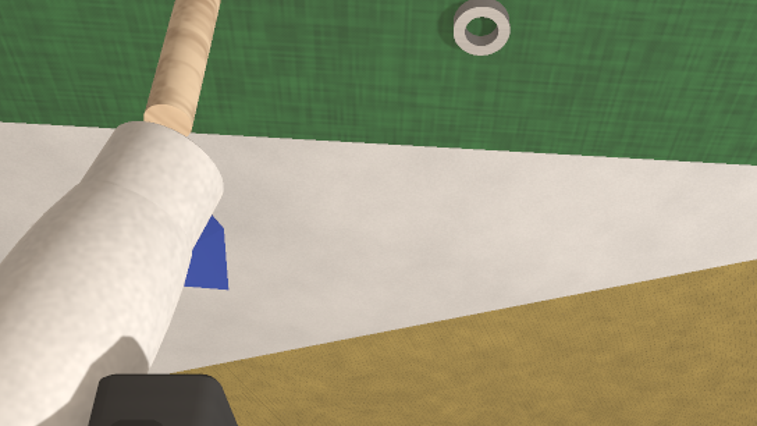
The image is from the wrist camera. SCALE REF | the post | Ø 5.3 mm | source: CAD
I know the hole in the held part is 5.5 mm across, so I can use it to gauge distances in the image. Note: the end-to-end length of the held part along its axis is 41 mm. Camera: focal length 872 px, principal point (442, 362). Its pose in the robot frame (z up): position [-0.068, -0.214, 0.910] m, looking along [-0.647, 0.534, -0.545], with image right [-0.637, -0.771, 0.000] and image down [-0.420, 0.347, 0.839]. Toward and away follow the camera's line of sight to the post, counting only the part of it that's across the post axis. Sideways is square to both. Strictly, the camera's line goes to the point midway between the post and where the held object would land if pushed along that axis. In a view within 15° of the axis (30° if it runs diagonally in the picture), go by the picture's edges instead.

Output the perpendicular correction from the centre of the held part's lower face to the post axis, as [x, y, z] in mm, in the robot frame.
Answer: [-1.6, 5.8, 0.0]

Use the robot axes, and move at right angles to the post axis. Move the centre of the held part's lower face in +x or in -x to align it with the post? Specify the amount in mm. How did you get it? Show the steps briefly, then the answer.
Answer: Move right ≈ -1.1 mm, along [-0.90, -0.44, 0.00]
Move away from the camera ≈ 6.0 mm, along [-0.44, 0.90, 0.00]
x: -1.1 × -0.9 + 6.0 × -0.44 = -1.6 mm
Answer: 1.6 mm -x

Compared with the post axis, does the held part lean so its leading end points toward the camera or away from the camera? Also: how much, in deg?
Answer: 8° toward

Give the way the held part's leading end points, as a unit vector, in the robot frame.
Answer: [-0.15, -0.23, -0.96]

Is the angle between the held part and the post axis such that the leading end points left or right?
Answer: right

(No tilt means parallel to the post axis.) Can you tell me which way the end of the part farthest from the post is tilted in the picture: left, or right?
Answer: Left

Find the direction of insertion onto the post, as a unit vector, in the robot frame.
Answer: [0.00, 0.00, -1.00]

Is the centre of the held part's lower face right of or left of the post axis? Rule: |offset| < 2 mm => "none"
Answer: none

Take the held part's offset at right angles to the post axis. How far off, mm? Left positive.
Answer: -1.1 mm

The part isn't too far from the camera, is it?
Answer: No, it isn't.

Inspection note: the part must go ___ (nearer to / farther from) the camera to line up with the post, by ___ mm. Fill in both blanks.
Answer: Farther from, 6.0 mm
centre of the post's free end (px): (167, 122)
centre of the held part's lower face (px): (169, 164)
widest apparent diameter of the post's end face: 50 px
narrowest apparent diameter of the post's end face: 34 px
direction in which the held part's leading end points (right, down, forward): [0.27, -0.82, 0.50]
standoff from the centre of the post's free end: 11.8 mm
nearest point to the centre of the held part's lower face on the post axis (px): (148, 199)
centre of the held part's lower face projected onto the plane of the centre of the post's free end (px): (187, 87)
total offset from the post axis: 6.1 mm
